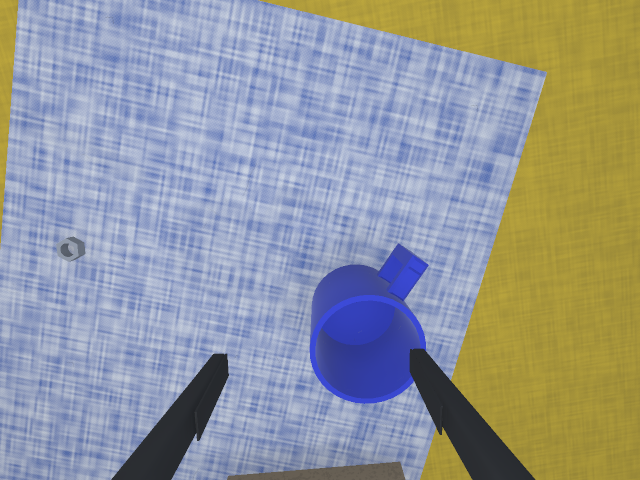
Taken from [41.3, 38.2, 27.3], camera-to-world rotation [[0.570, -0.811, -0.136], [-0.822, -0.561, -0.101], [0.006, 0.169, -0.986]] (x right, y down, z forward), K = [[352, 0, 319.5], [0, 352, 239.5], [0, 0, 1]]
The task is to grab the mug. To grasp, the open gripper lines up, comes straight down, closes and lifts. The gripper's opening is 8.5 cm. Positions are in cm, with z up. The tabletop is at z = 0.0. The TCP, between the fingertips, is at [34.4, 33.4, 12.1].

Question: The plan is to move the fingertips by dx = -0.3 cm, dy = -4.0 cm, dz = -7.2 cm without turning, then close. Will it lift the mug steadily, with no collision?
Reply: Yes.

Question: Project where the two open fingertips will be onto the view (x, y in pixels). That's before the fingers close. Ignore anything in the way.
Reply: [302, 344] and [426, 341]
